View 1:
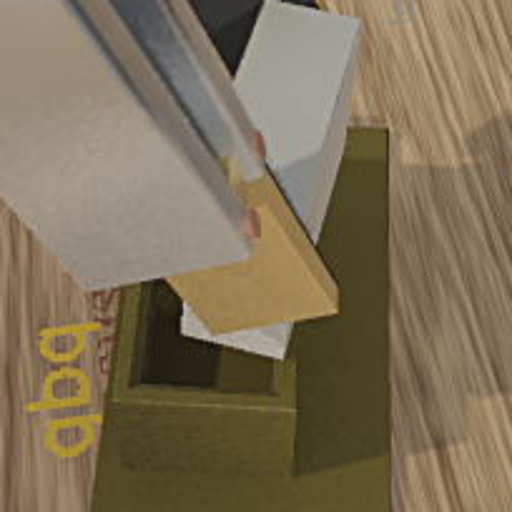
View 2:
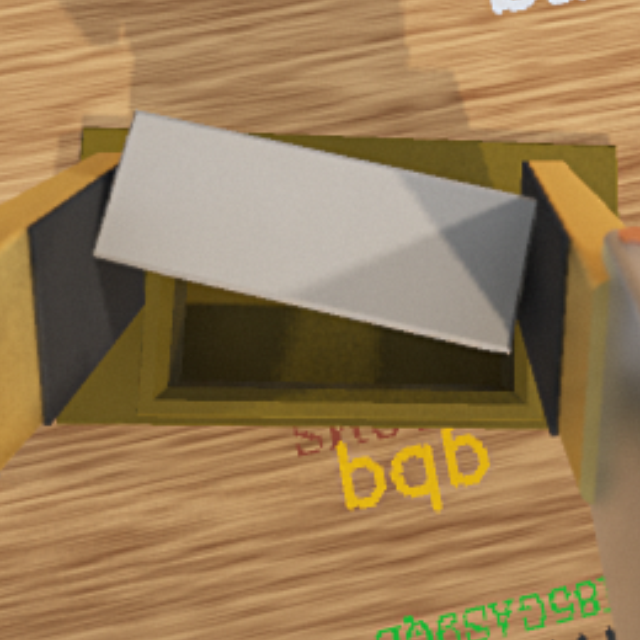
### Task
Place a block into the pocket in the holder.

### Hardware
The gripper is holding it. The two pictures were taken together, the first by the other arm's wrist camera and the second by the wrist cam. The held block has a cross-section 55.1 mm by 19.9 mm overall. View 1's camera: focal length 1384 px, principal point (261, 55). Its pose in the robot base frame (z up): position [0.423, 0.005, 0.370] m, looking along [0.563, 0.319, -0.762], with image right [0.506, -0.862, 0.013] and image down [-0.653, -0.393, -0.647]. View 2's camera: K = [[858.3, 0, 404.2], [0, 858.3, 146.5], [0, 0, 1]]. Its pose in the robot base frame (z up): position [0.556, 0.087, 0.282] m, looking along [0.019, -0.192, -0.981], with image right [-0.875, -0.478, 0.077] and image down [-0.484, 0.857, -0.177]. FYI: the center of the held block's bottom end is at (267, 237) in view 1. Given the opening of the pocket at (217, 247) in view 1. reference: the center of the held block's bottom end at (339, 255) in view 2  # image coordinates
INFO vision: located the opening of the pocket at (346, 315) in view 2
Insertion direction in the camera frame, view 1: [-0.01, 0.65, 0.76]
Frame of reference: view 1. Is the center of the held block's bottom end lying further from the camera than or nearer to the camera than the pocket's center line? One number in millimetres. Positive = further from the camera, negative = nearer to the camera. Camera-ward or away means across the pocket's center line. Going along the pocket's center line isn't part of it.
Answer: 1
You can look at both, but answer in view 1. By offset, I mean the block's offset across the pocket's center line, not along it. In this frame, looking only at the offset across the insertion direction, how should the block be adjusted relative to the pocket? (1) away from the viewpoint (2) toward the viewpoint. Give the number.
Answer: 2
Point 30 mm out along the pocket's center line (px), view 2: (348, 319)
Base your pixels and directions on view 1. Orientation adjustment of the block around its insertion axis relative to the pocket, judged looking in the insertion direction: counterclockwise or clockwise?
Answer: counterclockwise
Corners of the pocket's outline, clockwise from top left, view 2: (175, 238), (516, 247), (516, 393), (165, 388)
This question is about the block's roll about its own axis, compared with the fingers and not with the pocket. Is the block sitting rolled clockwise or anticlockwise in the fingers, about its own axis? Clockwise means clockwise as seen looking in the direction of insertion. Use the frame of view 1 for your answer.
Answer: Clockwise
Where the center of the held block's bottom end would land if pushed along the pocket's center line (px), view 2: (339, 256)
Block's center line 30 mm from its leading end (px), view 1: (277, 140)
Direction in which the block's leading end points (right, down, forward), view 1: [-0.06, 0.70, 0.71]
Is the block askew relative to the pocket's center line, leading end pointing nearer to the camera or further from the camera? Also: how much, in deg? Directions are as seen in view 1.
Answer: Nearer, 4°
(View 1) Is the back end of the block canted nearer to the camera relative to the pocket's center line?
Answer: No
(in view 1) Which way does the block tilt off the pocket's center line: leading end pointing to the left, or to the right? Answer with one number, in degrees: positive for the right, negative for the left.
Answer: -2
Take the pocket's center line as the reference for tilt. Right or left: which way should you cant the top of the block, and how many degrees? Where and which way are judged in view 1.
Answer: Left, 2 degrees
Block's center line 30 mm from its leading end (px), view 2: (323, 235)
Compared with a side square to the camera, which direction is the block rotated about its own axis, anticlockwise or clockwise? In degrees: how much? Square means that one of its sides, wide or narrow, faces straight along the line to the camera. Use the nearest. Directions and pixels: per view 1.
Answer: Clockwise, 10°
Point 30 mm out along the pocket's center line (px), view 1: (215, 162)
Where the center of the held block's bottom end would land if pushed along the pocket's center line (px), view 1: (267, 244)
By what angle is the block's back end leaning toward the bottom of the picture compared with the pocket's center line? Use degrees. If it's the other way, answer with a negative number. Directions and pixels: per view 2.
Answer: -2
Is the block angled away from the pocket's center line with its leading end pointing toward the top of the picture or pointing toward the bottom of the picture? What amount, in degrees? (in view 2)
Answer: Down, 2°
